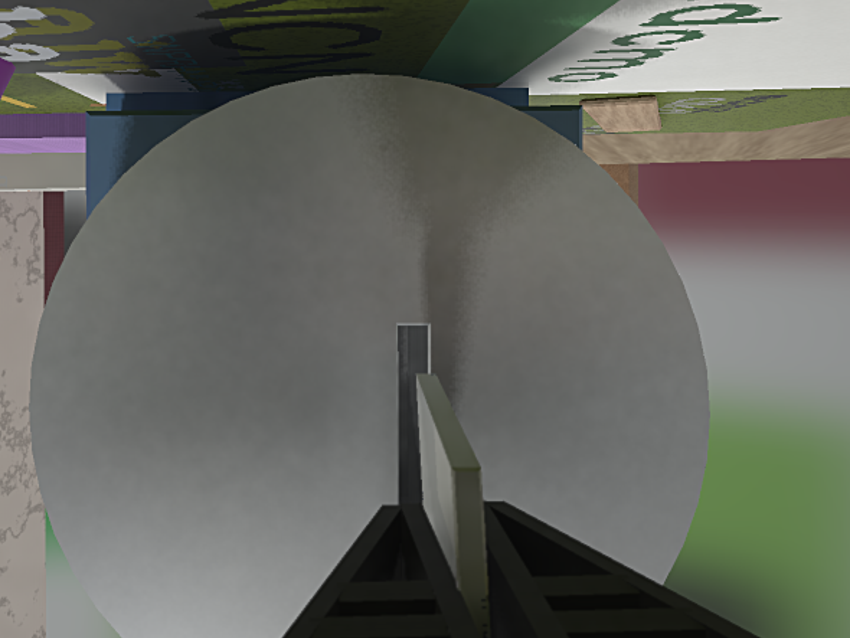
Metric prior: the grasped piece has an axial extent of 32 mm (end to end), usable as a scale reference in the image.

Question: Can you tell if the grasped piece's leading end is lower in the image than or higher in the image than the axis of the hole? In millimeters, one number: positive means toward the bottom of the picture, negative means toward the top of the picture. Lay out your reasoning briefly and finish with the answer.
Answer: Leading end at (431, 480), hole at (413, 429)
Gap along the axis ≈ 8.9 mm
Pushed straight in, it lands at (414, 455)
Its miss has a component of 25.9 px toward the bottom of the picture
Scale that way ≈ 8.17 px/mm
Offset = 25.9 / 8.17 = 3.2 mm
So: 3.2
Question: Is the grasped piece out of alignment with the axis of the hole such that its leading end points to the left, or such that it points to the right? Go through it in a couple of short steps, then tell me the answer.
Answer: Leading end at (431, 480)
20 mm back along its center line: (454, 561)
If it were straight, that would be at (484, 561)
The difference has a component of 29.4 px to the left
At about 11.83 px/mm, that's 29.4 / 11.83 = 2.5 mm
Its rear end leans asin(2.5 / 20) = 7° that way, so its leading end points to the right
So: Right
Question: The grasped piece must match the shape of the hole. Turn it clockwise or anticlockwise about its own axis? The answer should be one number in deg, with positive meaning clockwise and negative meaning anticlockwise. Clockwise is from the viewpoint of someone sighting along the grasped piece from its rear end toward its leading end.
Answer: 3
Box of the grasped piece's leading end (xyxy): [415, 372, 447, 588]
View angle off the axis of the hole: 19°
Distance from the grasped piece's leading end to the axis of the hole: 3.2 mm
